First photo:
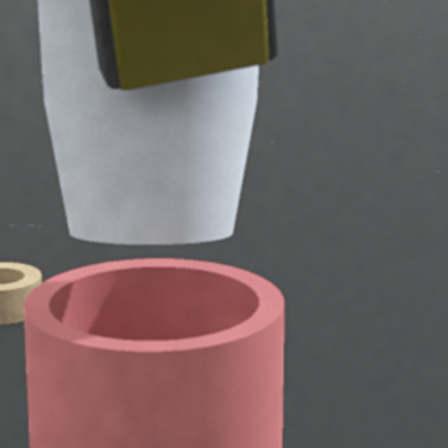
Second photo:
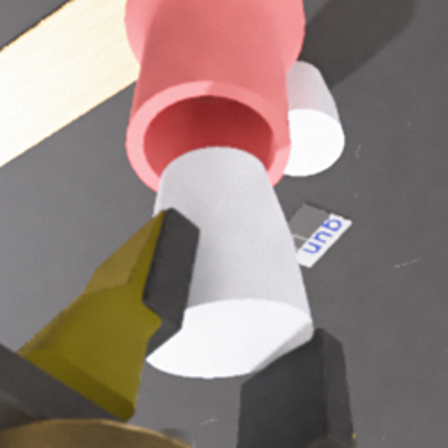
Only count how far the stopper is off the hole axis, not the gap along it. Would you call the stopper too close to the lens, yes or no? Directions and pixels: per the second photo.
No
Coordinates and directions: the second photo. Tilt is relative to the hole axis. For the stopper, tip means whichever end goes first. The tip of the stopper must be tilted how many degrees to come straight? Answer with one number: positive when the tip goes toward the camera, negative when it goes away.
-8°
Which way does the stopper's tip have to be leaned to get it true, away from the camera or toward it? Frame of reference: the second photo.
Away
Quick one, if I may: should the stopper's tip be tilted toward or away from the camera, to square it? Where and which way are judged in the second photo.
Away
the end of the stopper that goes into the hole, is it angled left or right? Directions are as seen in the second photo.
left
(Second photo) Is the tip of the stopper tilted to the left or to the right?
The tip is tilted to the left.
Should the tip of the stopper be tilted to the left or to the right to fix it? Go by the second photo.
The tip should be tilted to the right.
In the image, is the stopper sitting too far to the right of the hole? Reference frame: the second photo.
Yes
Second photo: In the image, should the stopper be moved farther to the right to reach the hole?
No
